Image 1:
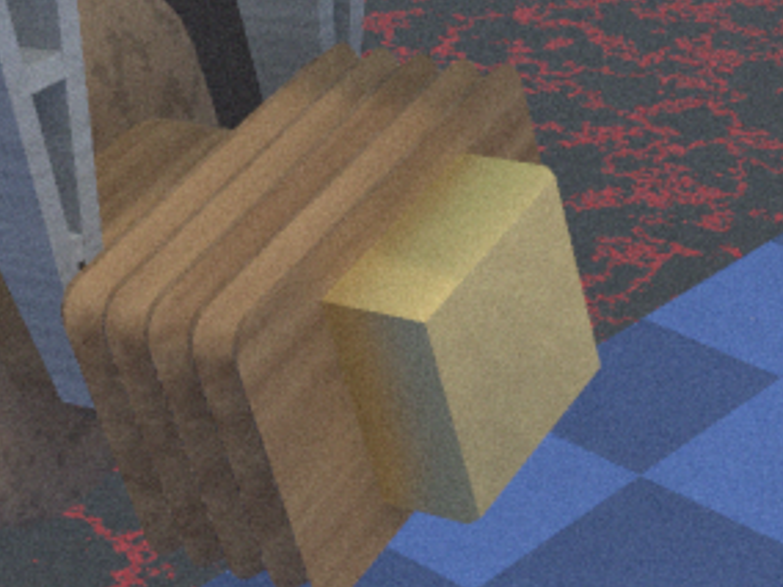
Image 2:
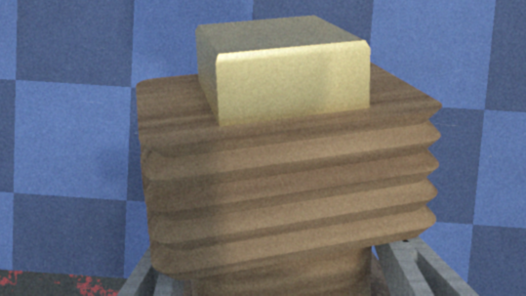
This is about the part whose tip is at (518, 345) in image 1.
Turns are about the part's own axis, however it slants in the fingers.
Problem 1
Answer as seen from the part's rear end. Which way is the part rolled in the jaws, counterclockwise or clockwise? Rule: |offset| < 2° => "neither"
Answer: Clockwise
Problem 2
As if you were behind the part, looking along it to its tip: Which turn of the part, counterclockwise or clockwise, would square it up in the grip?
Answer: Counterclockwise
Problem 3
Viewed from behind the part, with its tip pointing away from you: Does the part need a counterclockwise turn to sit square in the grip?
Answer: Yes
